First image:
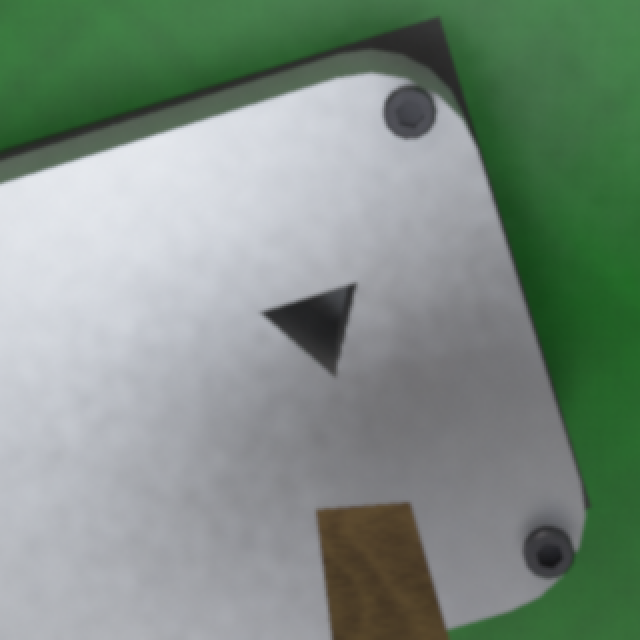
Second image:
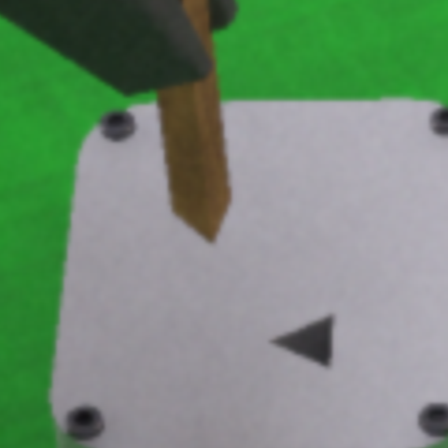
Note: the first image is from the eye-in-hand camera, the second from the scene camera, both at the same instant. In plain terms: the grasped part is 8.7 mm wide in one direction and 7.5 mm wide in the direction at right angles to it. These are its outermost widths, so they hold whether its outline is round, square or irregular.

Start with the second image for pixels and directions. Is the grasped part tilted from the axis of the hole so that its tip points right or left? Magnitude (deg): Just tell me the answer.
0.0°

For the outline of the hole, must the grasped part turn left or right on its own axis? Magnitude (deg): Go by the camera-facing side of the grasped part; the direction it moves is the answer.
14.6° right

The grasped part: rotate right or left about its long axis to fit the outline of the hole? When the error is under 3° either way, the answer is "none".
Right

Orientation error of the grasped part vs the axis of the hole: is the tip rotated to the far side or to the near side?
Far side

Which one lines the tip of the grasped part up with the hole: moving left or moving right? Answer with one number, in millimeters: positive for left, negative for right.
-13.0

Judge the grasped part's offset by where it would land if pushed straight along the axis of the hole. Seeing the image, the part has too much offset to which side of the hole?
The left

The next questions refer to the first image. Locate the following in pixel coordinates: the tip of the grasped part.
[364, 531]

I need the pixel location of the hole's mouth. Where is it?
[317, 324]

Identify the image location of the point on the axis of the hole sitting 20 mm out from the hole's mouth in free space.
[312, 382]

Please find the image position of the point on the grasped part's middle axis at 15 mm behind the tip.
[377, 597]

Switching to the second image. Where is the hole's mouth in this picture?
[310, 340]

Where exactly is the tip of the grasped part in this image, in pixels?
[205, 219]

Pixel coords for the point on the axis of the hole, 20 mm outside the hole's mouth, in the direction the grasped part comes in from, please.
[301, 245]

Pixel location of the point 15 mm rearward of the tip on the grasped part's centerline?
[196, 149]

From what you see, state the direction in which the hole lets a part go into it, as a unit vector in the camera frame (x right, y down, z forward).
[0.04, 0.67, 0.74]

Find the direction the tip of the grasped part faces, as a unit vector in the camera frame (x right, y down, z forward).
[0.03, 0.61, 0.79]

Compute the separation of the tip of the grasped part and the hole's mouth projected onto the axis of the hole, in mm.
26.5

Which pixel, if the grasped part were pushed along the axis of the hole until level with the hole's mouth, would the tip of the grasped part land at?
[221, 347]

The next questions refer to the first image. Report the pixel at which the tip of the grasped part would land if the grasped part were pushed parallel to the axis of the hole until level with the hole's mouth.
[364, 434]
